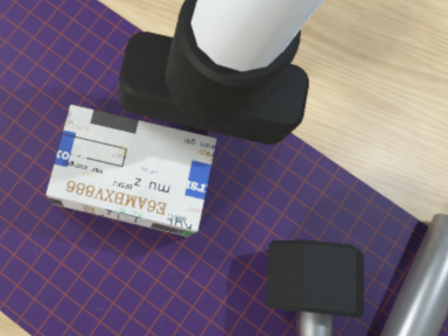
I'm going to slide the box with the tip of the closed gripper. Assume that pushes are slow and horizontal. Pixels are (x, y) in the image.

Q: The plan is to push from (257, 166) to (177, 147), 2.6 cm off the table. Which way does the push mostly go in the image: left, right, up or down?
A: left

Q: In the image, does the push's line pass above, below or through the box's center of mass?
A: Above it

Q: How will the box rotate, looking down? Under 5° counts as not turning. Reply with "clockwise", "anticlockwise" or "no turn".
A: anticlockwise
